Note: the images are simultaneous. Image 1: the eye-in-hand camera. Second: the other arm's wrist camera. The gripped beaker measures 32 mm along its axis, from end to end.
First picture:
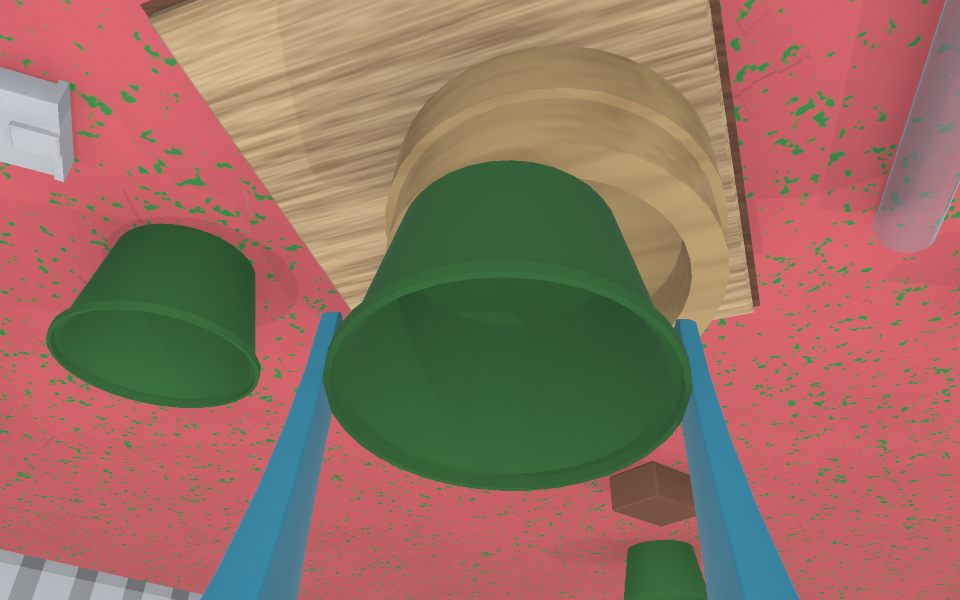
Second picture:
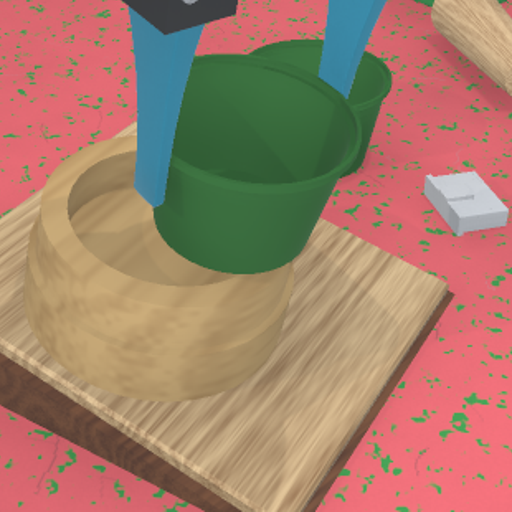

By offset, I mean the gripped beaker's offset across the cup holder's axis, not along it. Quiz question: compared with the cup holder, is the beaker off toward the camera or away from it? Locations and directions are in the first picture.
Toward it

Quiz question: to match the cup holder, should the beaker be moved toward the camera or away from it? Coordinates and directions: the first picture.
Away from it

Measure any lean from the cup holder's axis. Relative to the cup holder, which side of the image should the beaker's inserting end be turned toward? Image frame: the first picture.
Right
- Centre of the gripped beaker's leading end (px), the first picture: (508, 251)
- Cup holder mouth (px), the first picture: (552, 288)
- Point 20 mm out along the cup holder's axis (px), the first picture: (551, 367)
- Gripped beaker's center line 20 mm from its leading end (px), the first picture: (506, 337)
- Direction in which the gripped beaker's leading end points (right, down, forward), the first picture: [0.04, -0.73, 0.69]
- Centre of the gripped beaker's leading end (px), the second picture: (231, 218)
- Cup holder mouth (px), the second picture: (170, 212)
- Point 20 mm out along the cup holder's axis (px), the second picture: (182, 150)
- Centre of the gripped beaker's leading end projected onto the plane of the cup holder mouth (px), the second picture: (228, 233)
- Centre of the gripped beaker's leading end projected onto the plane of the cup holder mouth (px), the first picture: (509, 234)

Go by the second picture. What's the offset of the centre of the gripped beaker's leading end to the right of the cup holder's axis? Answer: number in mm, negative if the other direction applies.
15.5

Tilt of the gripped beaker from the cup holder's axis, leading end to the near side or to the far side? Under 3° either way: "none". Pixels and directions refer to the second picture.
none

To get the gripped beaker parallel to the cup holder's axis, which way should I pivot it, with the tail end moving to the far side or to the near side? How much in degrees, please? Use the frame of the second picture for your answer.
Far side, 0.6°
